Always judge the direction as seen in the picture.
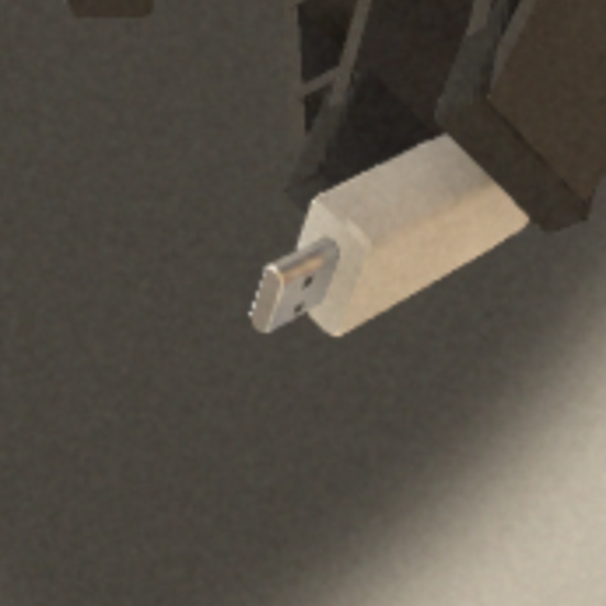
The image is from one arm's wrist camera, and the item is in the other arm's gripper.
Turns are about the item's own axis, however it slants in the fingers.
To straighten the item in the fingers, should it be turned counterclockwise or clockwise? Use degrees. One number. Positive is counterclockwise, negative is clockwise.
-31

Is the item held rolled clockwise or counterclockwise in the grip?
Counterclockwise
